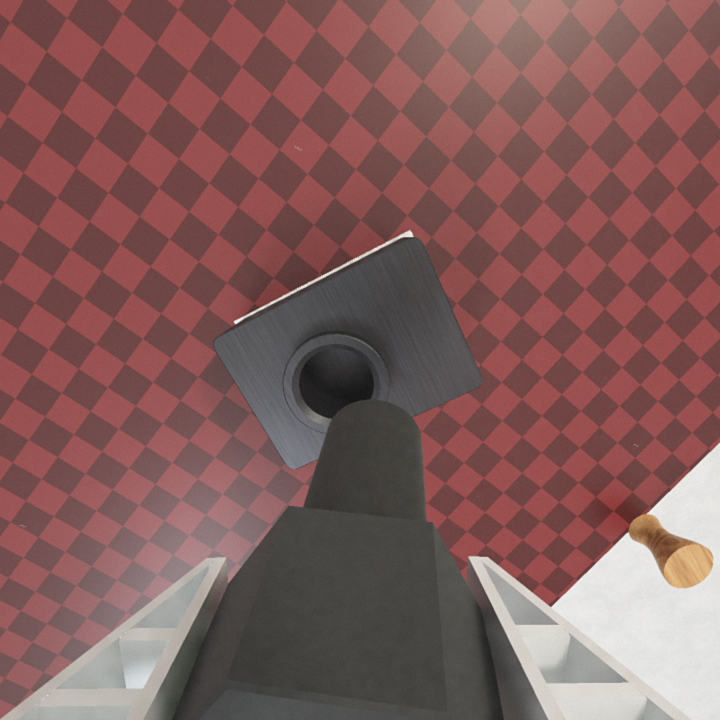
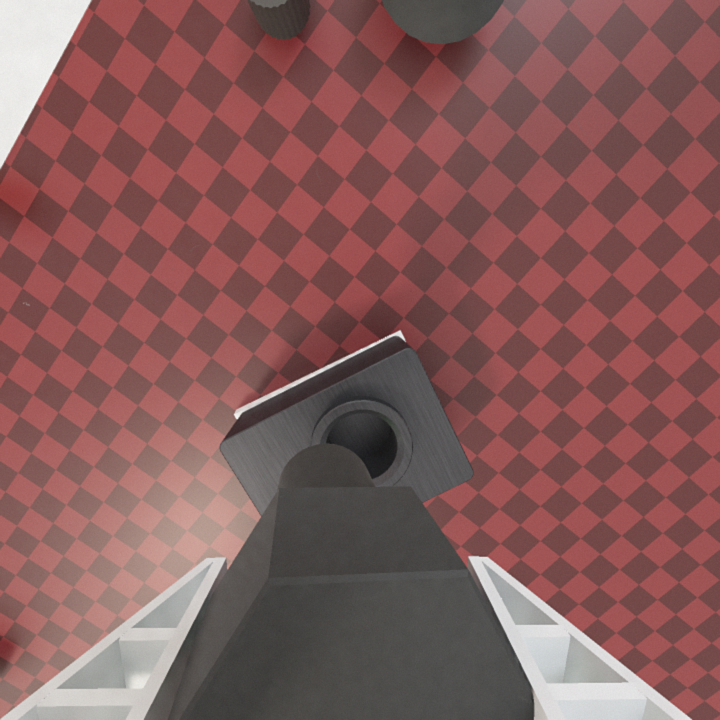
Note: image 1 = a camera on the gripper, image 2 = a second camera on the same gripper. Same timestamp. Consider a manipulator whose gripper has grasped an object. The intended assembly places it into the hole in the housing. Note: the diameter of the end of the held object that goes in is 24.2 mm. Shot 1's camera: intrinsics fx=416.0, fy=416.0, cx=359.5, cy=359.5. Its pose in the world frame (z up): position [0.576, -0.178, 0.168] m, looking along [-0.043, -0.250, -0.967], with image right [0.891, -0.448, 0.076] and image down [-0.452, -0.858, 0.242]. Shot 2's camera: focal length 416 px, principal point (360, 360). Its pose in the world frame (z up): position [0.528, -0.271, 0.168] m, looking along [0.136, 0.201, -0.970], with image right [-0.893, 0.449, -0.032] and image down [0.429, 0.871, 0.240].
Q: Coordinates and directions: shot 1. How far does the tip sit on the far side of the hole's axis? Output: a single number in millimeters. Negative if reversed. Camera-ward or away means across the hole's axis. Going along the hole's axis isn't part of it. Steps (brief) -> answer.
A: Shot 1: tip at (373, 441), hole at (336, 386)
Shot 2: tip at (324, 489), hole at (362, 450)
Let g be the gap along the axis, d the offset away from shot 1's camera, and s the offset to the right in shot 1
s ≈ 11.8 mm
In shot 1 it looks 11.8 mm out along the axis: 0.35 g + 0.93 d - 0.12 s = 11.8
In shot 2 it looks 8.4 mm out along the axis: 0.4 g - 0.89 d - 0.2 s = 8.4
Solving: g = 31.8 mm, d = 2.2 mm
So: +2.2
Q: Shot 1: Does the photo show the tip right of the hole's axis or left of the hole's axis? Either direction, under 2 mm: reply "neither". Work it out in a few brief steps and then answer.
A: Tip at (373, 441), hole at (336, 386)
Gap along the axis ≈ 31.3 mm
Pushed straight in, it lands at (371, 396)
Its miss has a component of 36.4 px right
Scale that way ≈ 3.08 px/mm
Offset = 36.4 / 3.08 = 11.8 mm
So: Right
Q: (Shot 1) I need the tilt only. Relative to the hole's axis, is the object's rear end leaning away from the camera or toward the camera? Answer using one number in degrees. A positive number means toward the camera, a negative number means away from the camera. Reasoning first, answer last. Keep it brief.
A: If it were straight, the object would be seen about 28° from end-on
It's seen about 34° from end-on
Its rear end leans 34 - 28 = 6° away from the camera, so its tip points toward the camera
So: -6
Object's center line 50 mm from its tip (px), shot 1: (348, 640)
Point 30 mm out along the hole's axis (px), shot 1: (327, 427)
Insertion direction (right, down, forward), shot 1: [0.01, -0.29, 0.96]
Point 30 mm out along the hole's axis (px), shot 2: (369, 495)
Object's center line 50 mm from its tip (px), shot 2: (346, 625)
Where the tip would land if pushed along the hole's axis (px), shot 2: (327, 442)
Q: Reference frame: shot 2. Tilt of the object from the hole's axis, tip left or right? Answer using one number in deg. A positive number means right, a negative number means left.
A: -5
